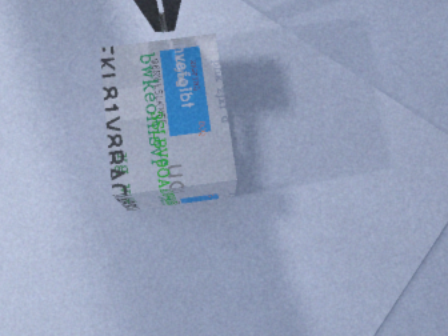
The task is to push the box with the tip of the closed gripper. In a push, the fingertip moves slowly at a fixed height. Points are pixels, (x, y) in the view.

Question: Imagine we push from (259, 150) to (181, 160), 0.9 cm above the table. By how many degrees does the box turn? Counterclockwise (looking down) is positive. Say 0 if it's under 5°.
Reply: -29
